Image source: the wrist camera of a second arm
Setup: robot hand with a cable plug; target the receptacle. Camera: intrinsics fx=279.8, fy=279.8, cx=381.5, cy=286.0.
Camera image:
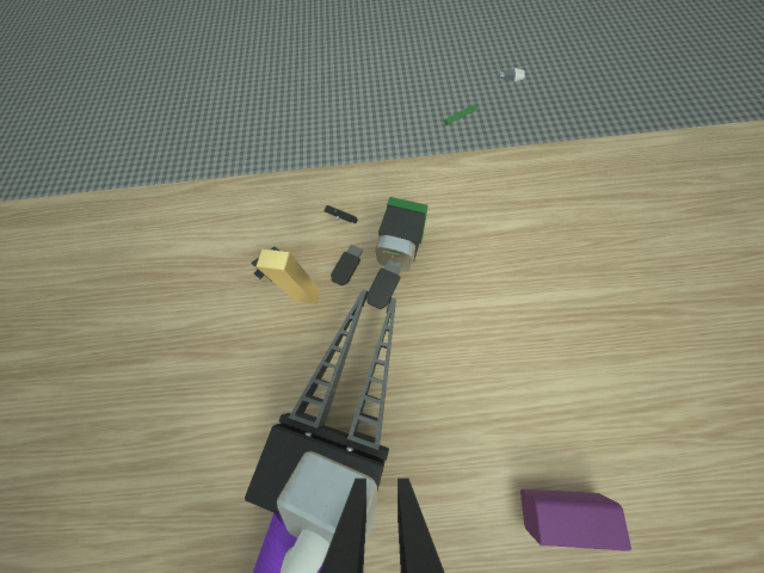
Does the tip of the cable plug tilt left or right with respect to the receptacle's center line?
right

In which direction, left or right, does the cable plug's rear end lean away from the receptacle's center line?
left

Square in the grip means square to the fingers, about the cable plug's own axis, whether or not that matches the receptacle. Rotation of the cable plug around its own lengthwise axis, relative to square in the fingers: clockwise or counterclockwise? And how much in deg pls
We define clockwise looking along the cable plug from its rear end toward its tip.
Hard to tell from this view: somewhere between 19.0 degrees clockwise and 15.0 degrees counterclockwise. A closer look or another angle would help.

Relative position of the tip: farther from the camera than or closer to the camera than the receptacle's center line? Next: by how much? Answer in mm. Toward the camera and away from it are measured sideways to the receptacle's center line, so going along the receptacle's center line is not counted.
Hard to tell from this view: somewhere between 3 mm farther and 15 mm farther. I'd look again from closer, or from another side.

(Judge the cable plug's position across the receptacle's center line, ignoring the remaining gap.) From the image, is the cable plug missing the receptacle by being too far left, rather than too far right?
No

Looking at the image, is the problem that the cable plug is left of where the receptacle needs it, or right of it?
It's right of it.

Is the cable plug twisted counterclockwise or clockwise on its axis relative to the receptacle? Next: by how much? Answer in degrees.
Unclear from this view: somewhere between 15.0 degrees clockwise and 19.0 degrees counterclockwise. A closer look or another angle would help.

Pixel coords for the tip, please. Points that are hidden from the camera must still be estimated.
[395, 262]

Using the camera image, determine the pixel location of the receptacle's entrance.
[392, 253]

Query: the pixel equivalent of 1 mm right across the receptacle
1.0

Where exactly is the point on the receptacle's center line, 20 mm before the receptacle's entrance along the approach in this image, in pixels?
[386, 272]

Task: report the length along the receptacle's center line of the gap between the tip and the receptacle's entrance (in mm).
4 mm

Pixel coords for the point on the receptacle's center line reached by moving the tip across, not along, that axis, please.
[391, 257]

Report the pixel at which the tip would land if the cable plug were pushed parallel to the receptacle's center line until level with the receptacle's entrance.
[396, 259]

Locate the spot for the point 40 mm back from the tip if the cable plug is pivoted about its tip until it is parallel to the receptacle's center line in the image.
[384, 299]
